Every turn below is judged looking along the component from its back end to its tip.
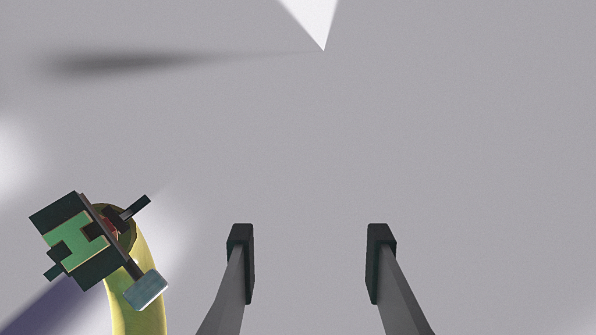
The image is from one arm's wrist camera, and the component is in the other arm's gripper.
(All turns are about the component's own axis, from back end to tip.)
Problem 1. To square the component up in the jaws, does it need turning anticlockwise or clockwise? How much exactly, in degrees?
6 degrees clockwise
